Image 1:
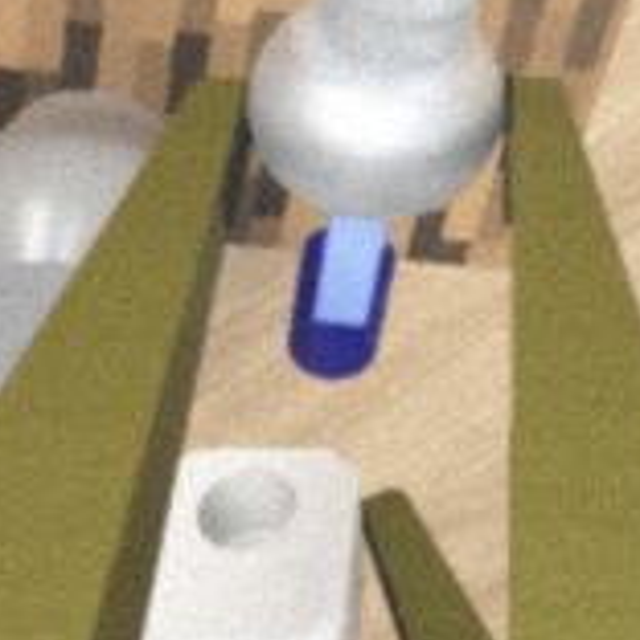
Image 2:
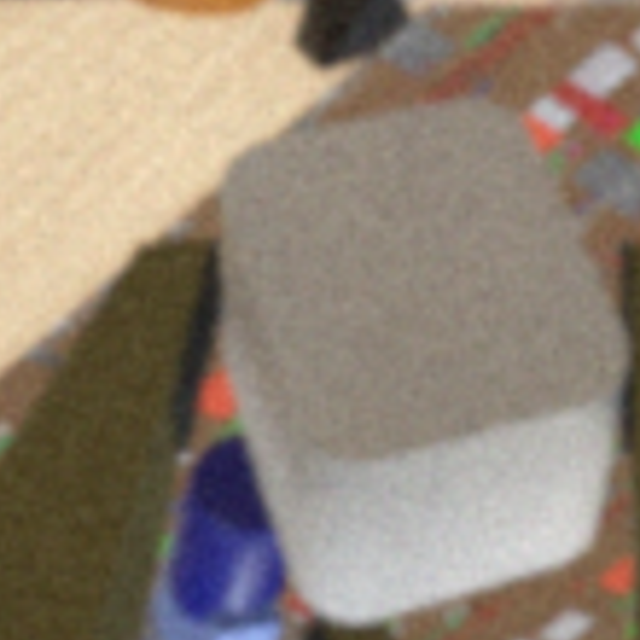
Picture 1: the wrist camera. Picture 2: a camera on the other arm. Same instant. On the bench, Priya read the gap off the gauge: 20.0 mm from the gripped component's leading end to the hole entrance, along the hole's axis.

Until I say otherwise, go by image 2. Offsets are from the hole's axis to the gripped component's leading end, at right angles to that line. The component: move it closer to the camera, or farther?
Closer
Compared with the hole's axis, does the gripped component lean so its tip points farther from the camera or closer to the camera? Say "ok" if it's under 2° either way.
Farther
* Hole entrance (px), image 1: (246, 508)
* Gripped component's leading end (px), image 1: (332, 346)
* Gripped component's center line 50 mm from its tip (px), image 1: (391, 35)
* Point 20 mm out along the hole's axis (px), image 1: (234, 401)
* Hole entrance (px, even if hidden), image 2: (399, 399)
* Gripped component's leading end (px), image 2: (251, 481)
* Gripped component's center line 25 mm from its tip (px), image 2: (211, 628)
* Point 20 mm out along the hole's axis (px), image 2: (391, 523)
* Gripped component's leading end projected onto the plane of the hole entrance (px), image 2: (249, 354)
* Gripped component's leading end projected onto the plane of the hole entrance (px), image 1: (339, 451)
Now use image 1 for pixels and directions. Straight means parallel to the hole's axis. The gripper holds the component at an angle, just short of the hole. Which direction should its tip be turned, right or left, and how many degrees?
Right, 10 degrees
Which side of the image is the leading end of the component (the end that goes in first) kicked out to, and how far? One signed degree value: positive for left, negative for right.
10°
